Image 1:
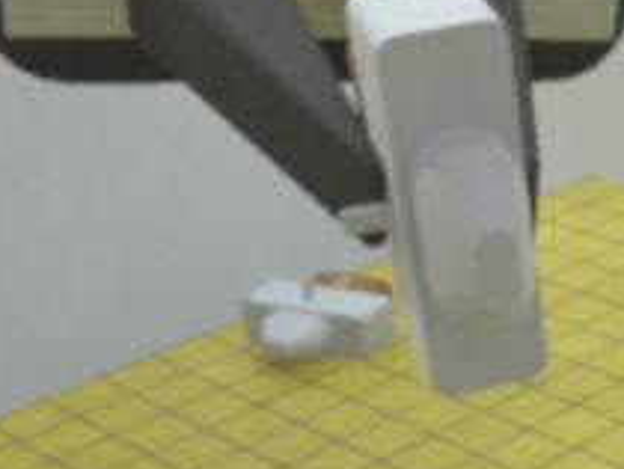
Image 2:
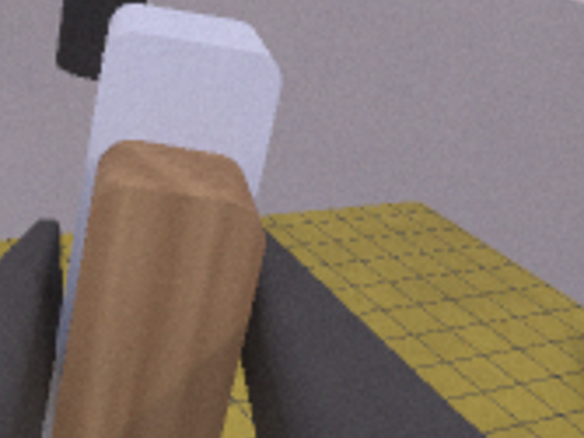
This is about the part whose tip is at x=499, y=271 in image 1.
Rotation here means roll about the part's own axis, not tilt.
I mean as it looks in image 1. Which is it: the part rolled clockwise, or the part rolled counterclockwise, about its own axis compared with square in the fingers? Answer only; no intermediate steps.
Counterclockwise
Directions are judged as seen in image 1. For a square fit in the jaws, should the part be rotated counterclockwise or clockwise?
Clockwise
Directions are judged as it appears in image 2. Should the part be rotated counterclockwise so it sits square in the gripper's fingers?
Yes
